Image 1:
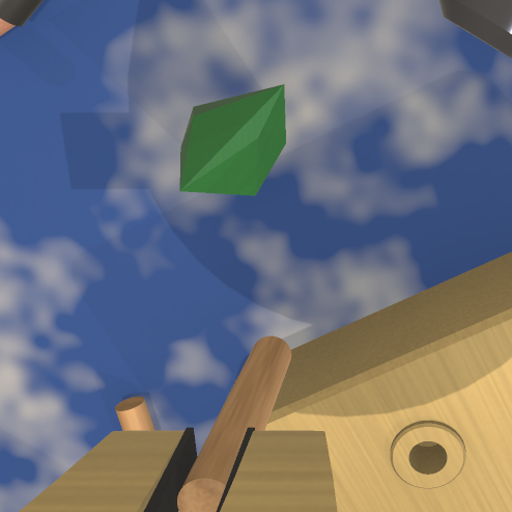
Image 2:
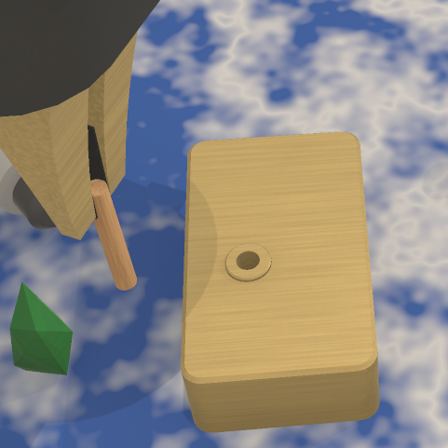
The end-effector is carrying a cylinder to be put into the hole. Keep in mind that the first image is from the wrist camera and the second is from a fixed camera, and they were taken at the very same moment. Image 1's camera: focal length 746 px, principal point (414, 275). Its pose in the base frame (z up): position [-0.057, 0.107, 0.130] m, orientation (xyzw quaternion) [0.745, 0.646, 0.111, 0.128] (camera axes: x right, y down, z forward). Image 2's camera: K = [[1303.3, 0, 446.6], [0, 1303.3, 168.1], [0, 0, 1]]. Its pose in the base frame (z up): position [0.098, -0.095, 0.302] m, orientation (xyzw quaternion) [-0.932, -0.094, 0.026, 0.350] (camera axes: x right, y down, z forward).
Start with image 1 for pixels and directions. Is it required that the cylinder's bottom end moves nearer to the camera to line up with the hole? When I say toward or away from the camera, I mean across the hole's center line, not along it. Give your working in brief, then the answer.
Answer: Image 1: tip at (271, 354), hole at (428, 457)
Image 2: tip at (126, 281), hole at (247, 260)
Let g be the gap along the axis, d the offset away from image 1's camera, and s the offset to the right in image 1
s ≈ -25.3 mm
In image 1 it looks -14.6 mm out along the axis: 0.55 g + 0.82 d + 0.16 s = -14.6
In image 2 it looks -0.1 mm out along the axis: 0.61 g - 0.52 d + 0.6 s = -0.1
Solving: g = 8.7 mm, d = -18.7 mm
=> No

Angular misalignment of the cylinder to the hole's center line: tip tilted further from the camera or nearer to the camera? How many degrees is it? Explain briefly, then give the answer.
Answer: Tip at (271, 354)
30 mm back along its center line: (220, 471)
If it were straight, that would be at (218, 482)
The difference has a component of 10.6 px nearer to the camera
At about 8.34 px/mm, that's 10.6 / 8.34 = 1.3 mm
Its tail end leans asin(1.3 / 30) = 2° that way, so its tip points further from the camera
=> Further, 2°

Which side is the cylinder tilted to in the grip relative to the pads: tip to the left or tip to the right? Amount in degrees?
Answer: Left, 1°

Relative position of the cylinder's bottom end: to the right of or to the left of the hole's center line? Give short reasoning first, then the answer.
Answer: Tip at (271, 354), hole at (428, 457)
Gap along the axis ≈ 8.5 mm
Pushed straight in, it lands at (282, 329)
Its miss has a component of 163.0 px to the left
Scale that way ≈ 6.44 px/mm
Offset = 163.0 / 6.44 = 25.3 mm
=> Left
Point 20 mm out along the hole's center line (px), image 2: (240, 212)
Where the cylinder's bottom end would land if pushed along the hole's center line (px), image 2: (131, 301)
